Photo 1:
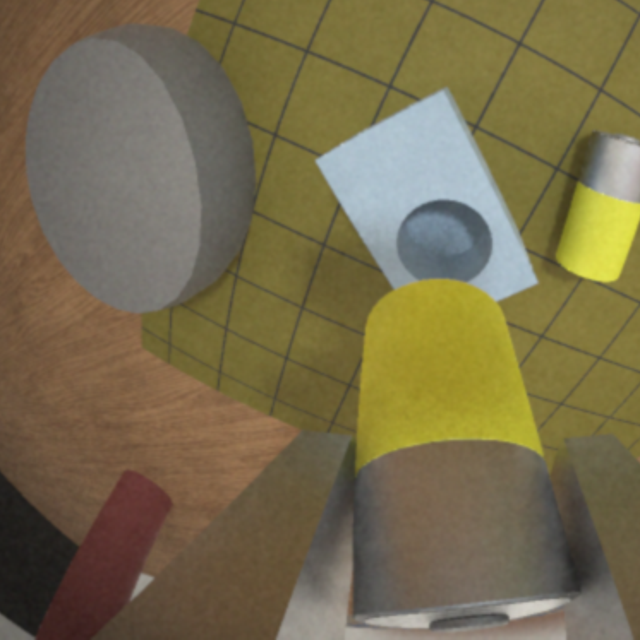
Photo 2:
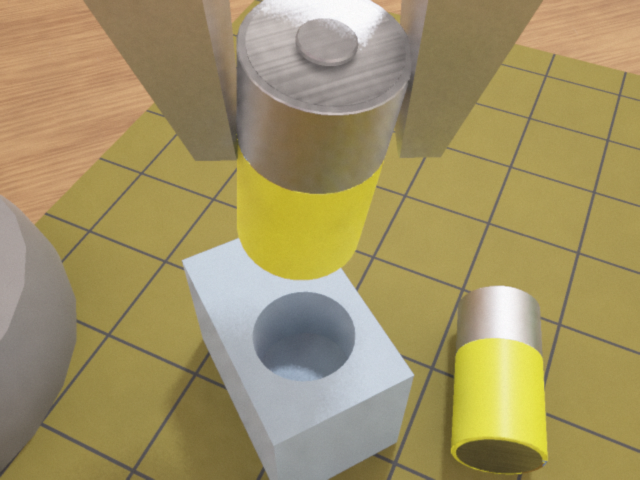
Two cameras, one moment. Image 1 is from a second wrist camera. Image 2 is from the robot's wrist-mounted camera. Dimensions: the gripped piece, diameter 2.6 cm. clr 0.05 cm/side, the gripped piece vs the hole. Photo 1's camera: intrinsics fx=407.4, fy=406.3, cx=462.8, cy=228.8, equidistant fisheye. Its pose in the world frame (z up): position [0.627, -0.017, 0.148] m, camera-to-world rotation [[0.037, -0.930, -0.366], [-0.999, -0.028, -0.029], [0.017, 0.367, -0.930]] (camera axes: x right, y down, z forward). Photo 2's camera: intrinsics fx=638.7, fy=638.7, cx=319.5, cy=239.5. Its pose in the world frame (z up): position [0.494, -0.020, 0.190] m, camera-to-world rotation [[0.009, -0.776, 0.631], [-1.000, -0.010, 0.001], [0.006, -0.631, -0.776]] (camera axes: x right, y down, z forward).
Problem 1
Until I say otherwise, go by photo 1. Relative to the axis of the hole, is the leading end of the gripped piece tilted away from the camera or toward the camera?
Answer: Toward
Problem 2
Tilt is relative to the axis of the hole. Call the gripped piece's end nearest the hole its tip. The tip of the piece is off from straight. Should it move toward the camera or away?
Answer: away
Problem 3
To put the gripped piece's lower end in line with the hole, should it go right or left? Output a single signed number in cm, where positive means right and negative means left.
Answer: 0.1
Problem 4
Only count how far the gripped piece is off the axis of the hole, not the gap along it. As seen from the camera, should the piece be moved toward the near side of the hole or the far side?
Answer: far
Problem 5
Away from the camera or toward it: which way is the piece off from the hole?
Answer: toward
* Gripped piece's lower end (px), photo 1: (435, 332)
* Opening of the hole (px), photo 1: (444, 245)
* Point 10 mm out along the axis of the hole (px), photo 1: (443, 261)
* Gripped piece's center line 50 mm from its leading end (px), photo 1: (468, 619)
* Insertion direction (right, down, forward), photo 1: [-0.02, -0.37, 0.93]
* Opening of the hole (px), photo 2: (304, 334)
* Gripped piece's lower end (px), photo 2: (298, 226)
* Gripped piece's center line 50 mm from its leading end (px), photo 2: (326, 45)
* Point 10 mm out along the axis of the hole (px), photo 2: (303, 313)
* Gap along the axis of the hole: 4.3 cm
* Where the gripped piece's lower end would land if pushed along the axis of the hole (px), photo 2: (302, 331)
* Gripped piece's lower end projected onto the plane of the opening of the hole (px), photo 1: (442, 242)
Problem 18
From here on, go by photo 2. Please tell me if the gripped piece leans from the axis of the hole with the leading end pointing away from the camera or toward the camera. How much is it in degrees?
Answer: Away, 8°
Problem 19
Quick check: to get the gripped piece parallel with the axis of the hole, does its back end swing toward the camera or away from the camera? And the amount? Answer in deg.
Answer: Away, 8°
